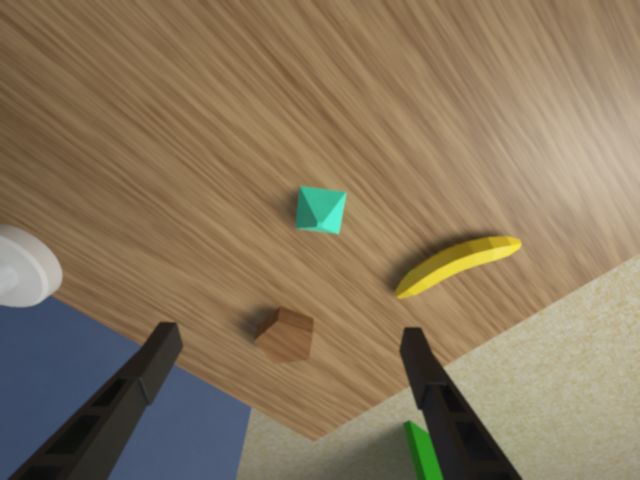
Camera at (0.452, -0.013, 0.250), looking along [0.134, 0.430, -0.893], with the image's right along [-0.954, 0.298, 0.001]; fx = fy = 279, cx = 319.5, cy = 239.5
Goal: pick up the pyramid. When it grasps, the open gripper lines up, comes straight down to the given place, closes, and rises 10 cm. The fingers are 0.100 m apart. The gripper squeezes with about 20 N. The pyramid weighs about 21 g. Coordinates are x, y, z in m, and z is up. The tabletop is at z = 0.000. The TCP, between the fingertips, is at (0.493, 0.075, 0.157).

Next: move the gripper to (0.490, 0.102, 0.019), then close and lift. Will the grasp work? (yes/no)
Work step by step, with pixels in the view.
Open fingertips: (264, 243) and (371, 246)
Their height above the table: 0.019 m
Way in: clear.
Between the pads: nothing. They close 0.009 m to the side of it.
Answer: no
